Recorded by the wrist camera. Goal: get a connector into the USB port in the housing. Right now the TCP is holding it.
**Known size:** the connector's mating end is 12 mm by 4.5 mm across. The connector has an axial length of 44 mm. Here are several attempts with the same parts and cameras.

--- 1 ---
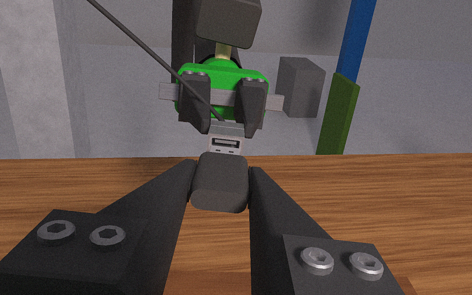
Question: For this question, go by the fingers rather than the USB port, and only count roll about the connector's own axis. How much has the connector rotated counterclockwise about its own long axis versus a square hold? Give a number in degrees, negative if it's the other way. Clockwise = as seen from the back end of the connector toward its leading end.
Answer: 0
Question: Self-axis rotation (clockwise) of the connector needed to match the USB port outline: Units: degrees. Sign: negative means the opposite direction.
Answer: 0
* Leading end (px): (224, 151)
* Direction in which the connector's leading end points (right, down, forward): [0.01, -0.32, 0.95]

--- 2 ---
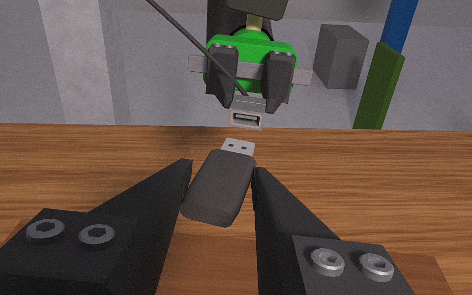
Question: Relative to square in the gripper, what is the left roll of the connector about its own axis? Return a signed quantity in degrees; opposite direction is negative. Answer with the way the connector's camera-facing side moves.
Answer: 2
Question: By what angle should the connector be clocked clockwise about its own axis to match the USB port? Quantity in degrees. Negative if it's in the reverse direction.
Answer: 1
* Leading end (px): (240, 144)
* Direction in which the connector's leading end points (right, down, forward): [0.25, -0.49, 0.83]

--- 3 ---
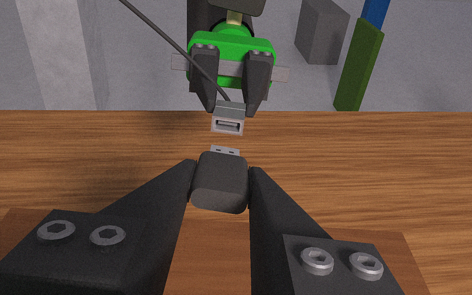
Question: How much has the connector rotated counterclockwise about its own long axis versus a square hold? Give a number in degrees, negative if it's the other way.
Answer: -3
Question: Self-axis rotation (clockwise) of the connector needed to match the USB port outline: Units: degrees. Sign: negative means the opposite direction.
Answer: -3
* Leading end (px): (224, 151)
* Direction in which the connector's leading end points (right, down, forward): [0.01, -0.32, 0.95]

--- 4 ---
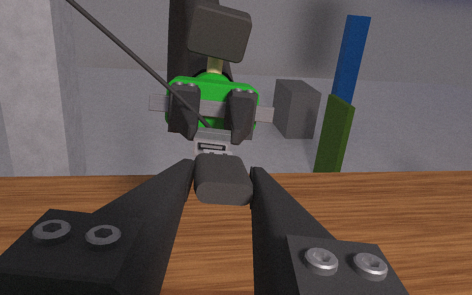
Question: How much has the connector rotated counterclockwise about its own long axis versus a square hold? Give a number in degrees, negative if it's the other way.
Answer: 0
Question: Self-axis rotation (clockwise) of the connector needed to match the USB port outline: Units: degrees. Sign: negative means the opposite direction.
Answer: 0
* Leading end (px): (217, 155)
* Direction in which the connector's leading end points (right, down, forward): [-0.10, -0.24, 0.97]

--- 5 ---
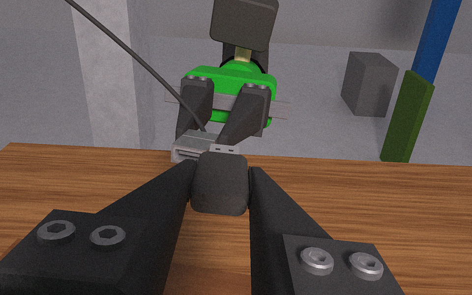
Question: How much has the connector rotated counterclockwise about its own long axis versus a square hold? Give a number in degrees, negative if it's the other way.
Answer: 0
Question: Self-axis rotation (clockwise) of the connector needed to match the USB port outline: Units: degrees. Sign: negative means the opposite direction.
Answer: 0
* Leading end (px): (224, 149)
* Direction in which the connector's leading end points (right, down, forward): [0.01, -0.36, 0.93]

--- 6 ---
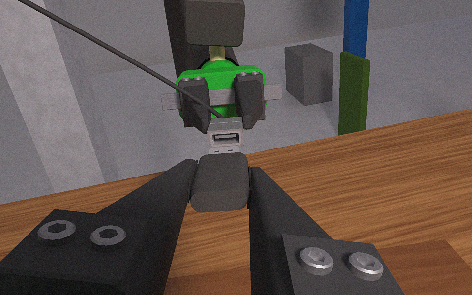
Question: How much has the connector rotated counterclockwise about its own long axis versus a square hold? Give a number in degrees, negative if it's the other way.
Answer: 12
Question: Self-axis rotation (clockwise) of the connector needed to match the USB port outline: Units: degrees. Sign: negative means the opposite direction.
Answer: 0
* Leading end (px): (224, 151)
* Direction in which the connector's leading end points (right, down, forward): [0.01, -0.32, 0.95]

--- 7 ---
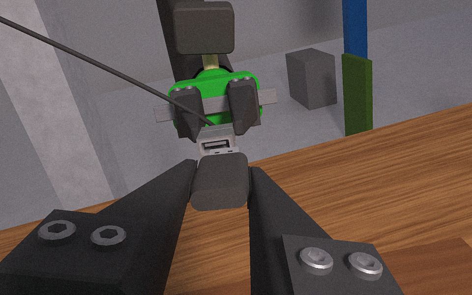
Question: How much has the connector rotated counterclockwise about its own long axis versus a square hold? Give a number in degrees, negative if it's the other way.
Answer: 14
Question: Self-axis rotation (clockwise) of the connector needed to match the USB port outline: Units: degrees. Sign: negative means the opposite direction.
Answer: -2
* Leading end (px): (224, 152)
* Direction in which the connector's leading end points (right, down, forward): [0.01, -0.30, 0.96]

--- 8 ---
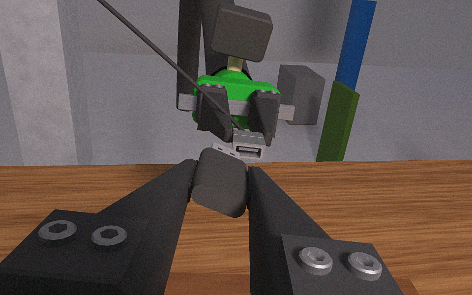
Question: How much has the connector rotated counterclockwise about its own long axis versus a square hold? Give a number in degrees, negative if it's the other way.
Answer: -17
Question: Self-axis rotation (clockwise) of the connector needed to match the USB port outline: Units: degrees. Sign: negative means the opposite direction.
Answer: -17
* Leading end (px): (224, 151)
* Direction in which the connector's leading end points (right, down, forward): [0.01, -0.32, 0.95]
